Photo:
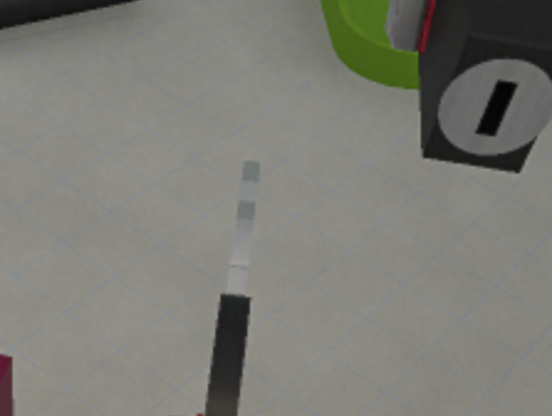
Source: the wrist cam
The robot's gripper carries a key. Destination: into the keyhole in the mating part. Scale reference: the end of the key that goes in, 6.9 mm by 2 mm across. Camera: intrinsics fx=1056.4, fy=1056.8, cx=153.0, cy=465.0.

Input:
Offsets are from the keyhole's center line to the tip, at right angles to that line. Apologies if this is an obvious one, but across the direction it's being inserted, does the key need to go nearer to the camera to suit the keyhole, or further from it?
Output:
nearer
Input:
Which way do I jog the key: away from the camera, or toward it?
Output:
toward
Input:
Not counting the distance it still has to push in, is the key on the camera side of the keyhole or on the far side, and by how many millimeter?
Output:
On the far side, 5 mm.
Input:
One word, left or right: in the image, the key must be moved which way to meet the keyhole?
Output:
right
